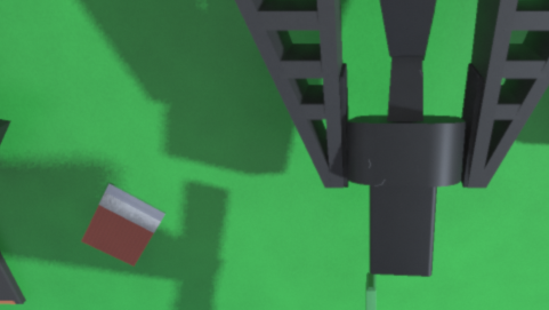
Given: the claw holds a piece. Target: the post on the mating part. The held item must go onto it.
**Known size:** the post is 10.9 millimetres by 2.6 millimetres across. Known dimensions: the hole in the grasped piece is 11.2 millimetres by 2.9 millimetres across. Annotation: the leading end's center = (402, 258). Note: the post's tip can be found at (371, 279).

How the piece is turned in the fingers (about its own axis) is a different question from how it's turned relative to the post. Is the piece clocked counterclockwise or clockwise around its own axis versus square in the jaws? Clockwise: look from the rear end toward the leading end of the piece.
clockwise
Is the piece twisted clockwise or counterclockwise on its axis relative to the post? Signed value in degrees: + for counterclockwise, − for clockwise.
-6
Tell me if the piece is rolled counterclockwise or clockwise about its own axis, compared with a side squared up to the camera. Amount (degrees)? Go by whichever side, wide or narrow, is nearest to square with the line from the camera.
clockwise, 2°
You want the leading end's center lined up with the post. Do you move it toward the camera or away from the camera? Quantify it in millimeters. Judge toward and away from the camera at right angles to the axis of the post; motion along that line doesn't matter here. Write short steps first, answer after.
Leading end at (402, 258), post at (371, 279)
Gap along the axis ≈ 6.7 mm
Pushed straight on, it lands at (401, 282)
Its miss has a component of 2.6 px toward the camera
Scale that way ≈ 1.58 px/mm
Offset = 2.6 / 1.58 = 1.6 mm
Final answer: away, 1.6 mm
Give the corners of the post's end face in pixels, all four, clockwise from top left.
(367, 272), (374, 272), (375, 287), (367, 287)
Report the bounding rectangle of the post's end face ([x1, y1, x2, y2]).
[367, 272, 375, 287]
